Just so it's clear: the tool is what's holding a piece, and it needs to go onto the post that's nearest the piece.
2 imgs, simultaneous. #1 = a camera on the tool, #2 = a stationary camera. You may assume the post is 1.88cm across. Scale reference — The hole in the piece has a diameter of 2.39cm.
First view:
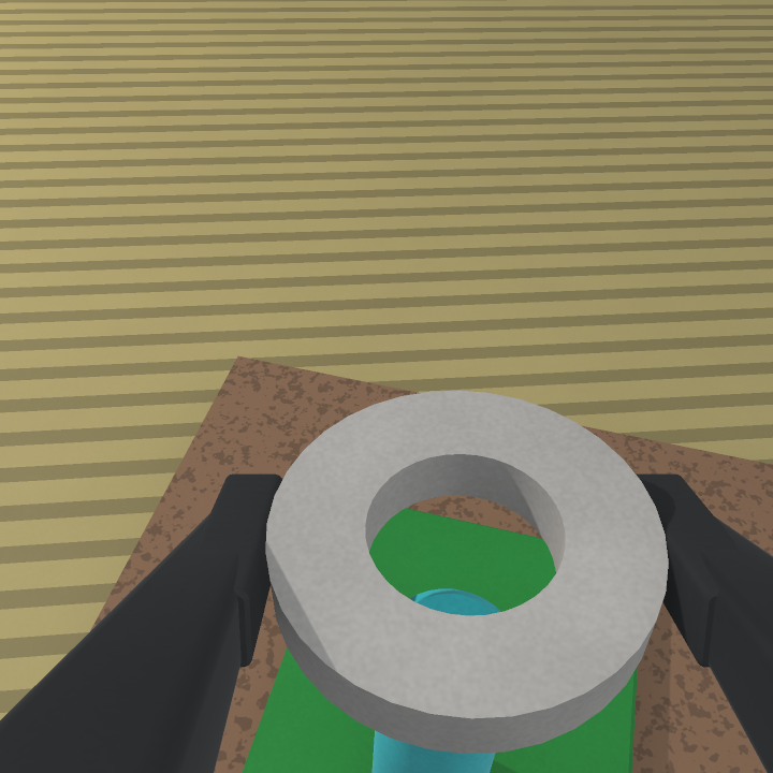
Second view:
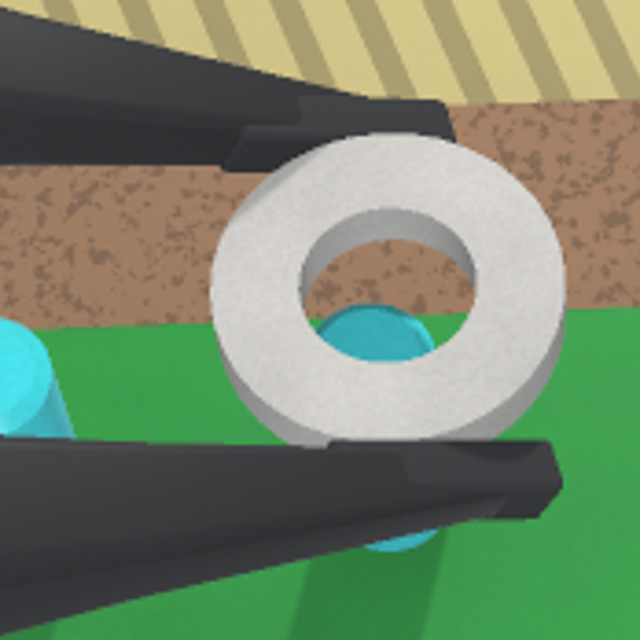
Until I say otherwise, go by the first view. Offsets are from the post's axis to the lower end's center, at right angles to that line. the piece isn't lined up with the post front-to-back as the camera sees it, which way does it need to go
forward, toward the camera

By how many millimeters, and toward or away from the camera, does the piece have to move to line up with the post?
4 mm toward the camera.

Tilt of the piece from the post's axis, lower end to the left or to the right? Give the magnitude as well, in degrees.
Right, 2°

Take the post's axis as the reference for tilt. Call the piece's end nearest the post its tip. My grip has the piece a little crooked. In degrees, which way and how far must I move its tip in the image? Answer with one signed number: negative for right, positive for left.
2°

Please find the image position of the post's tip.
(452,642)

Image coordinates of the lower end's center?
(460,569)

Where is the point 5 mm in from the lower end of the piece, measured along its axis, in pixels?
(463,545)

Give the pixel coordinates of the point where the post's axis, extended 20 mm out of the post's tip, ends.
(467,555)

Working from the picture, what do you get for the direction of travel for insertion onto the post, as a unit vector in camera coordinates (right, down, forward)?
[-0.04, 0.70, 0.71]

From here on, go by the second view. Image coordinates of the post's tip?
(368,356)

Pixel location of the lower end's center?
(391,315)

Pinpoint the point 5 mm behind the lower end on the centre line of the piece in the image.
(389,297)

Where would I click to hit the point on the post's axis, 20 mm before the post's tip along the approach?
(357,290)

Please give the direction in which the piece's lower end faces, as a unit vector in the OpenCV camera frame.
[-0.01, 0.45, 0.89]

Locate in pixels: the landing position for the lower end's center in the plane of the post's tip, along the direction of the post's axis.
(396,351)

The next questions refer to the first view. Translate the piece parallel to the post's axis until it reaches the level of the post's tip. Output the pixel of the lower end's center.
(452,615)
